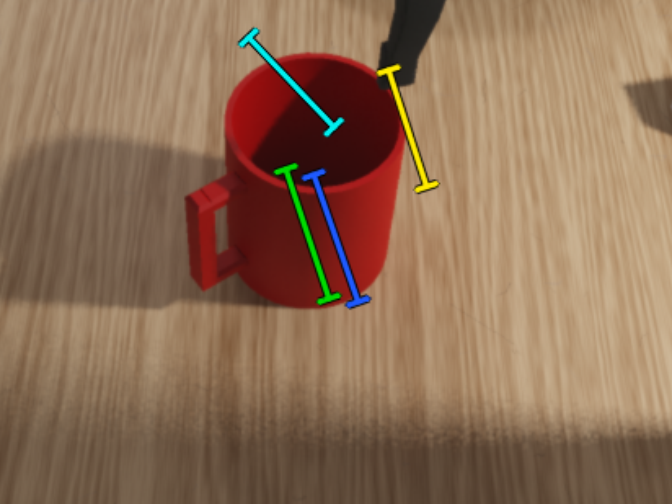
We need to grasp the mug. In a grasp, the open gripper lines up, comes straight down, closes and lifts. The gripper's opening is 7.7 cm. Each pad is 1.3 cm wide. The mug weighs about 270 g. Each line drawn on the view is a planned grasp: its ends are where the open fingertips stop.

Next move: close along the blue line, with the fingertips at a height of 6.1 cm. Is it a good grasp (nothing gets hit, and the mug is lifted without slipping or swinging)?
Yes.
